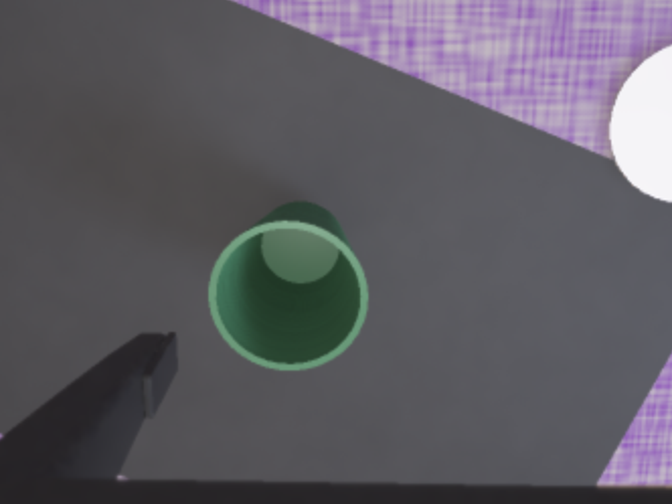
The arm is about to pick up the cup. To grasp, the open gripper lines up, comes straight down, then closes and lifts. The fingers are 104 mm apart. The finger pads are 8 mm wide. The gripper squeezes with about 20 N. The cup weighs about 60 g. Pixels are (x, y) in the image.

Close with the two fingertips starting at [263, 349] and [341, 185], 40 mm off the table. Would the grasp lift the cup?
Yes.
